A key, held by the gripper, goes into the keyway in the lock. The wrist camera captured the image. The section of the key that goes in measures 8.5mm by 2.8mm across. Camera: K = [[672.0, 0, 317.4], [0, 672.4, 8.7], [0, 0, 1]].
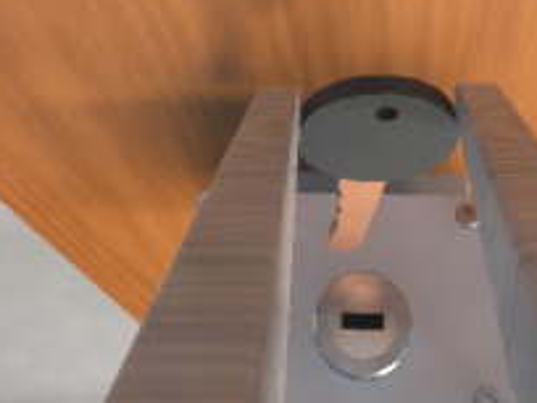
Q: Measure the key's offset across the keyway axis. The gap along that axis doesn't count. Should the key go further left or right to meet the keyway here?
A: right
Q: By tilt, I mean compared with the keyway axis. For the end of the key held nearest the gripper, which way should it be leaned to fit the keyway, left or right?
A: left
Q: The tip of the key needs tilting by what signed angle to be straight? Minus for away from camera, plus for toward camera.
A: -4°
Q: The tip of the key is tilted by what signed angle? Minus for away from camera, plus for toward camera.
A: +4°
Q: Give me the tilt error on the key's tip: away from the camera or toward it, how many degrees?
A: Toward the camera, 4°
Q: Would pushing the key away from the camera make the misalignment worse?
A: Yes
